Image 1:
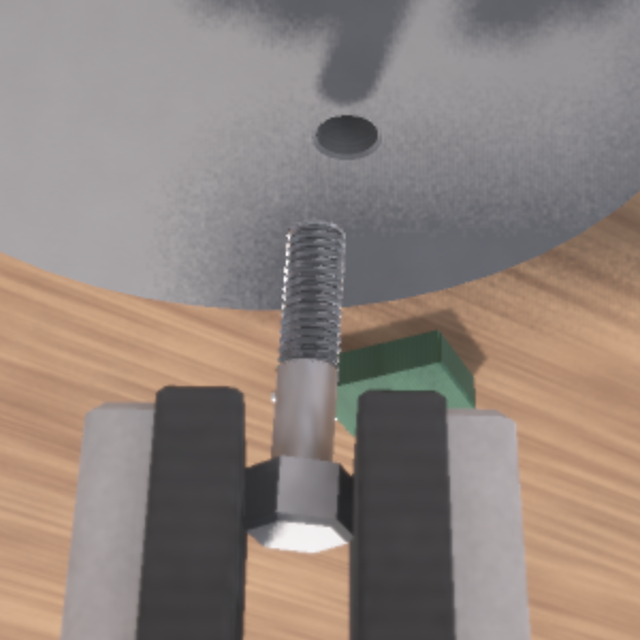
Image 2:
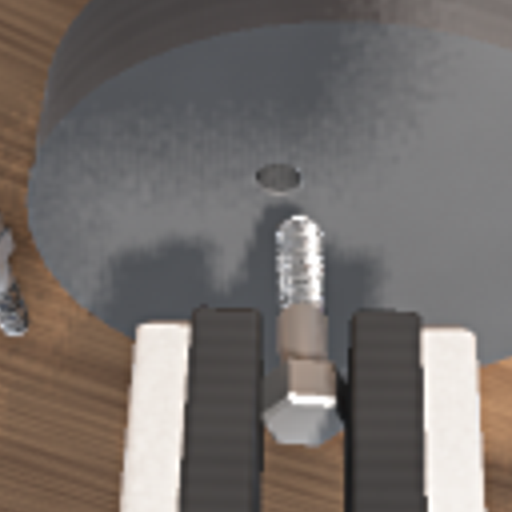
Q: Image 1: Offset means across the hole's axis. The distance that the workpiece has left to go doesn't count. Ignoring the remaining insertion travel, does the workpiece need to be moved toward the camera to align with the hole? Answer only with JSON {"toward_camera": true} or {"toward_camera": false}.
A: {"toward_camera": true}

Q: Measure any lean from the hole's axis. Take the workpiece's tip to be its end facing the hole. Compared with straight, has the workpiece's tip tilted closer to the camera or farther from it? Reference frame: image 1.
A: Closer to the camera.

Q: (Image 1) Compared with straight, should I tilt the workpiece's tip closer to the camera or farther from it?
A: Farther from the camera.

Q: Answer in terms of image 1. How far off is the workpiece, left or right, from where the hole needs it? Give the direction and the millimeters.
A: 2 mm left

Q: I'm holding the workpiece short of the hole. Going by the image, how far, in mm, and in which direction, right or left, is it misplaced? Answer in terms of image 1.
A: 2 mm, left

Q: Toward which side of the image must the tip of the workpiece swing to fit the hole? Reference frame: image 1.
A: Left

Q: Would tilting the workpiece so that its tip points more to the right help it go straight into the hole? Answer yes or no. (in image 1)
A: no
